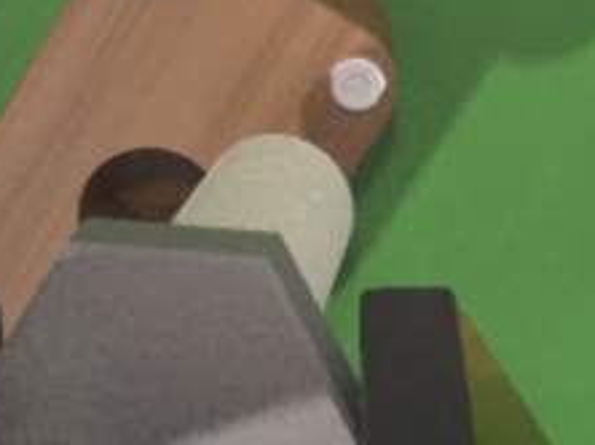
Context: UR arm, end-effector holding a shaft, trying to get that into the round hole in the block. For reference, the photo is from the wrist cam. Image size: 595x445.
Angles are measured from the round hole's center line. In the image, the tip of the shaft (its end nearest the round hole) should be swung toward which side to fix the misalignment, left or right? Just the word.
left

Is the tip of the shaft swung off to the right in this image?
Yes.

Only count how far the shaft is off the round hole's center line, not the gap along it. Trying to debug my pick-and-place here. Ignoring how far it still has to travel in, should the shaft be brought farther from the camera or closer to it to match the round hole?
Farther

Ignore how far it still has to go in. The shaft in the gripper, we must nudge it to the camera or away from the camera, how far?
Away from the camera, 8.3 mm.

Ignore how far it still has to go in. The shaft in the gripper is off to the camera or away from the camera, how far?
To the camera, 8.3 mm.

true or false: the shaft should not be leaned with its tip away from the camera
true

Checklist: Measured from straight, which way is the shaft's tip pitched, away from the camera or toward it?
The tip is pitched 7° away from the camera.

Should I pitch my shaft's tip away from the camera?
No.

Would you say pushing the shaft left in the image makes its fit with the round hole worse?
No

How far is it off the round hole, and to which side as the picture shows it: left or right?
13.1 mm to the right
